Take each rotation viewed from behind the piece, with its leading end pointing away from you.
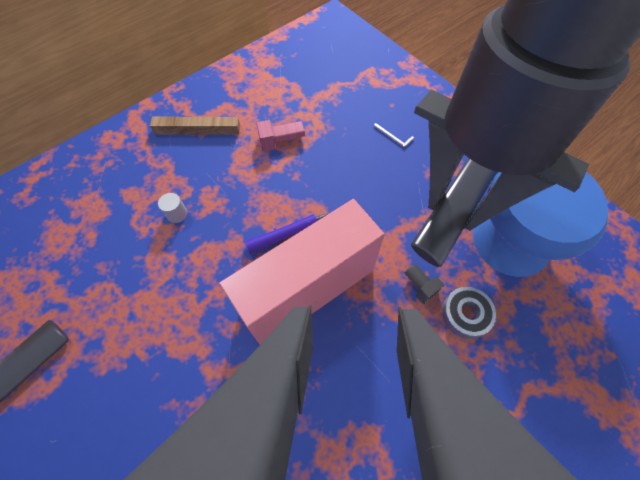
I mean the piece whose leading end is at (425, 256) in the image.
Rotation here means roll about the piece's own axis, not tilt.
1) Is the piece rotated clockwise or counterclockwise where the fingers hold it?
counterclockwise

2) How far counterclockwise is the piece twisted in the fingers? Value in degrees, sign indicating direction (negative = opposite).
13.9
